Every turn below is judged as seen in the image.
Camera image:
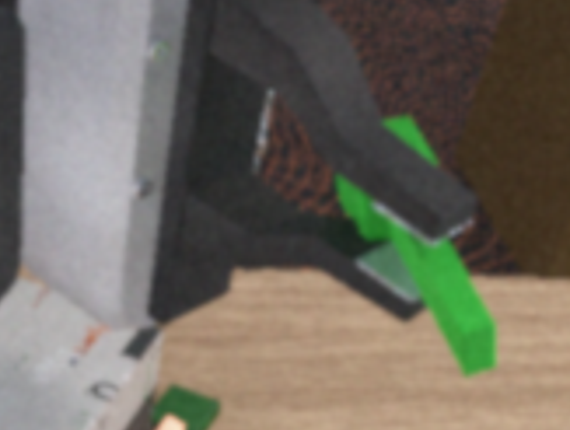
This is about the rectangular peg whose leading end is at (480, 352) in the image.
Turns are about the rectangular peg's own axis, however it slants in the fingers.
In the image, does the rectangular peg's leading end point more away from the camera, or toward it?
Toward
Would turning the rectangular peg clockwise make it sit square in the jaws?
Yes
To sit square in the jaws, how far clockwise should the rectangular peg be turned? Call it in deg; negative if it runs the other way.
21
